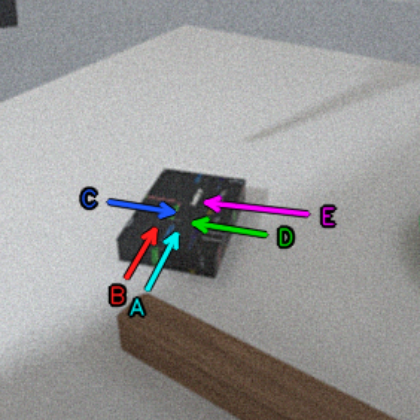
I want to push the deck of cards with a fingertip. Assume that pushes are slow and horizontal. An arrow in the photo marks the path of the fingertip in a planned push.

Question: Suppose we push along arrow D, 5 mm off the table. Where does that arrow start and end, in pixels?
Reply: From (265, 234) to (194, 223)

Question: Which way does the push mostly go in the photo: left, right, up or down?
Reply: left

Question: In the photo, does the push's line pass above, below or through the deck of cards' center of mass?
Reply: Through it

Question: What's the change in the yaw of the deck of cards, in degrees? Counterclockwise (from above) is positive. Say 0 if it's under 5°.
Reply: 0
